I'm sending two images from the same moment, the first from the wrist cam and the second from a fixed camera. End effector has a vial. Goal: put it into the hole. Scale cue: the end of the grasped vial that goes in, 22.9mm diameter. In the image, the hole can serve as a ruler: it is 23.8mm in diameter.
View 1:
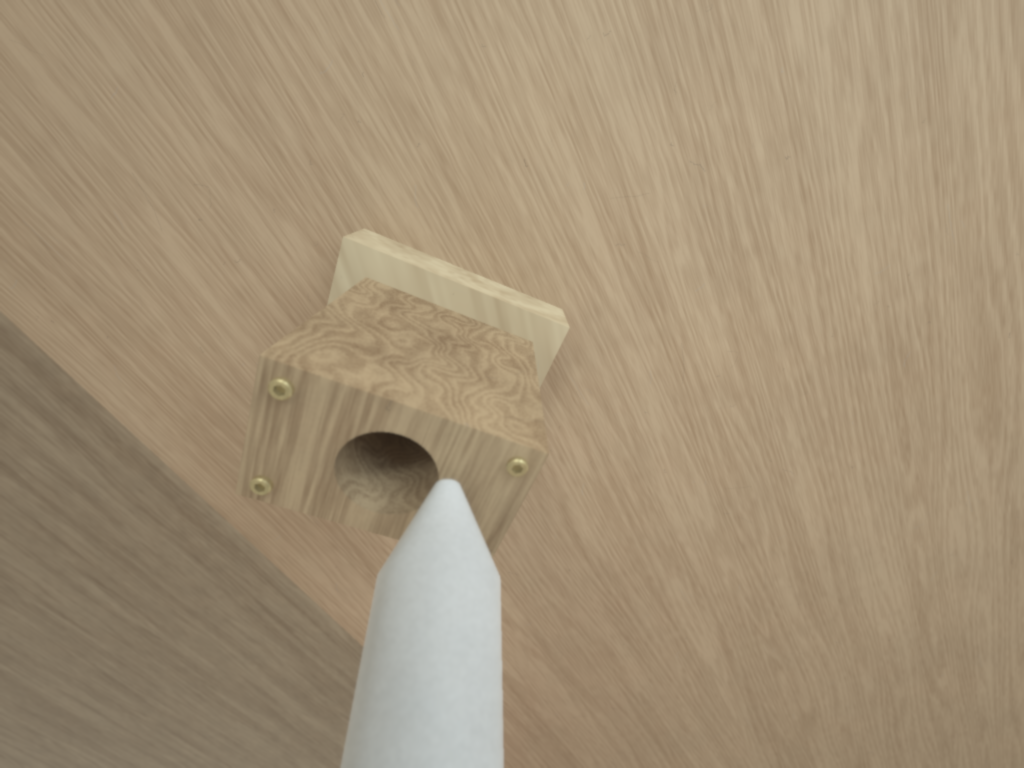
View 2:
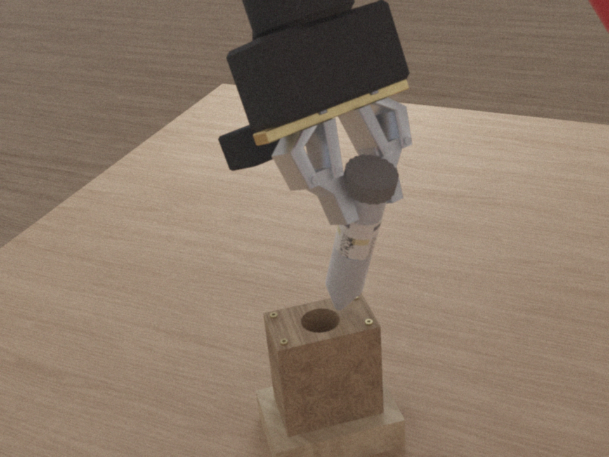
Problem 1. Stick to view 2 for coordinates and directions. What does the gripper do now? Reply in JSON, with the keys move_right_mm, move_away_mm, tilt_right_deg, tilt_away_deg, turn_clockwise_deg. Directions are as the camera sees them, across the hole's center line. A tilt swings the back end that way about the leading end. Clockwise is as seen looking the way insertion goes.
{"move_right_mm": -11.9, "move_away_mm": -7.9, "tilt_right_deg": -11, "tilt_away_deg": 13, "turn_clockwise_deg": 0}
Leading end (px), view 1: [447, 486]
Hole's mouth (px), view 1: [386, 475]
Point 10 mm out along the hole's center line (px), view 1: [374, 506]
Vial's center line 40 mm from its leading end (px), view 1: [428, 711]
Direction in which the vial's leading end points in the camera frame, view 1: [-0.04, -0.68, 0.73]
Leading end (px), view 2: [338, 306]
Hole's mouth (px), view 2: [320, 320]
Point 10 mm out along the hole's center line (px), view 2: [319, 307]
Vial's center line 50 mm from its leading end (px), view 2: [352, 250]
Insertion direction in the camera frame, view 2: [0.08, 0.85, 0.52]
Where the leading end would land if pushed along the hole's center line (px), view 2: [339, 310]
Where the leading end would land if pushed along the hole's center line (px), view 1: [449, 477]
